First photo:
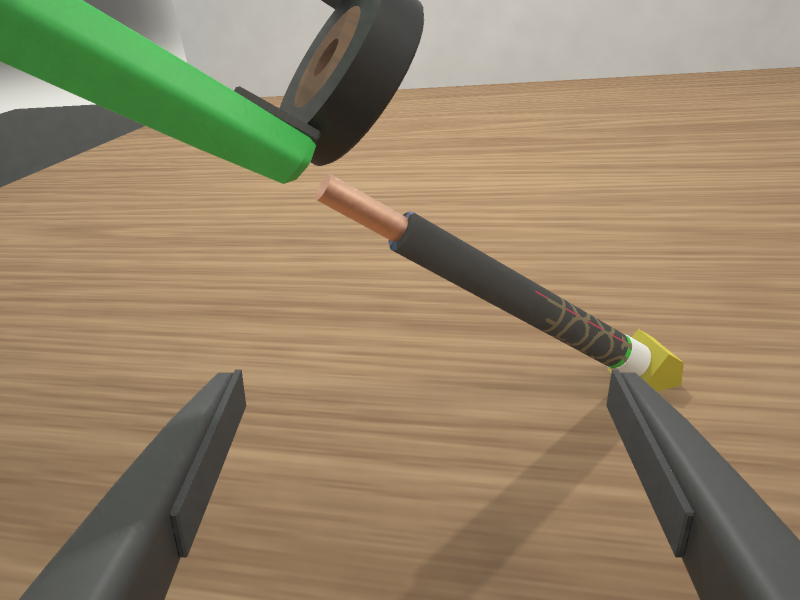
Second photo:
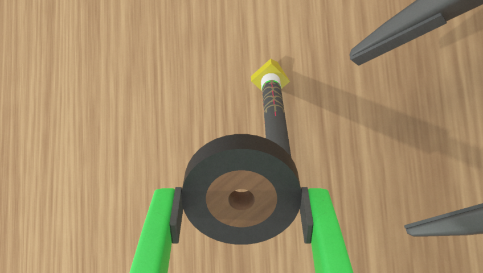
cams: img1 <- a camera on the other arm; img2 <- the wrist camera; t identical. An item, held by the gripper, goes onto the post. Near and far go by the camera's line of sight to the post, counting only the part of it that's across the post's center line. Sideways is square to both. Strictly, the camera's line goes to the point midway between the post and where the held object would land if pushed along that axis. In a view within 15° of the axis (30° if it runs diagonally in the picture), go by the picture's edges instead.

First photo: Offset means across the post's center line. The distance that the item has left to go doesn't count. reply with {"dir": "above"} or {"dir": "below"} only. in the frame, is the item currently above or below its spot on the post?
{"dir": "above"}
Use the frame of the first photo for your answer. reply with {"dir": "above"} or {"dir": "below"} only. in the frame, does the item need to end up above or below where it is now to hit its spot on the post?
{"dir": "below"}
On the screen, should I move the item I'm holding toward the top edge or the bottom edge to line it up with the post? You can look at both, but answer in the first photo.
bottom
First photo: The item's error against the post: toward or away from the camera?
Toward
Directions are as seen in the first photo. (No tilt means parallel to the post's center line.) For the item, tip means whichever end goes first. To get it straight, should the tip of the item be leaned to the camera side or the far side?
Lean it 3° to the camera side.
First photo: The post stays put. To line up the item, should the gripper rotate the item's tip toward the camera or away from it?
Rotate the tip 3° toward the camera.
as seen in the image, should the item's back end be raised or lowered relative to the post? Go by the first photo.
it should be lowered.
